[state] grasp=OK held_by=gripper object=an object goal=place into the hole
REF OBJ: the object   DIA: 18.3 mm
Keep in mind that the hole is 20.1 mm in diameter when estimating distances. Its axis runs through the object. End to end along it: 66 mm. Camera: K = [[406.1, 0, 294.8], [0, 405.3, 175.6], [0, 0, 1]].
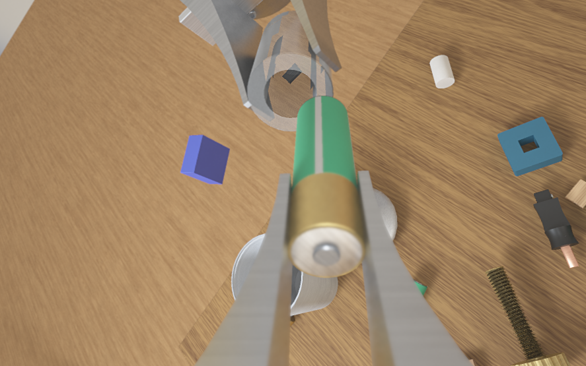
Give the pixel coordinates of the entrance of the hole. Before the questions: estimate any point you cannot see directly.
(290, 94)
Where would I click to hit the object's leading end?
(322, 118)
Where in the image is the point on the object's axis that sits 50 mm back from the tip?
(325, 210)
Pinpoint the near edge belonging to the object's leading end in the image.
(323, 95)
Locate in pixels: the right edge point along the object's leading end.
(347, 118)
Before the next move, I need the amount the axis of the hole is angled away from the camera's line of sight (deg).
26°
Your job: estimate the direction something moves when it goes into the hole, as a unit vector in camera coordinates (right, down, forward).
[0.04, -0.61, 0.79]
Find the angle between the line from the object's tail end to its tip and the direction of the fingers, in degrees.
1°
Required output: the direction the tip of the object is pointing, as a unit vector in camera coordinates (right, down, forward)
[0.04, -0.60, 0.80]
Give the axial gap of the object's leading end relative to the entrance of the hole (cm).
1.2 cm
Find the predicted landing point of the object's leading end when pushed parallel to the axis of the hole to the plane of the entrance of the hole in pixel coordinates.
(322, 102)
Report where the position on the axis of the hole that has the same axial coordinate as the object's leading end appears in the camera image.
(288, 109)
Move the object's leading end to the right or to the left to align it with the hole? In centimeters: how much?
Left, 1.2 cm
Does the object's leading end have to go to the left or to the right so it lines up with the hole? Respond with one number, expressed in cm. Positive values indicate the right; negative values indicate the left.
-1.2
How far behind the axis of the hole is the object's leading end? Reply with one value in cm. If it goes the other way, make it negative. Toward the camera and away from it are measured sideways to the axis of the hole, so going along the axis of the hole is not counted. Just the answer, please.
+0.3
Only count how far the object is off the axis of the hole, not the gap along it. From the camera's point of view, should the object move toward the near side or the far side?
Toward the near side.
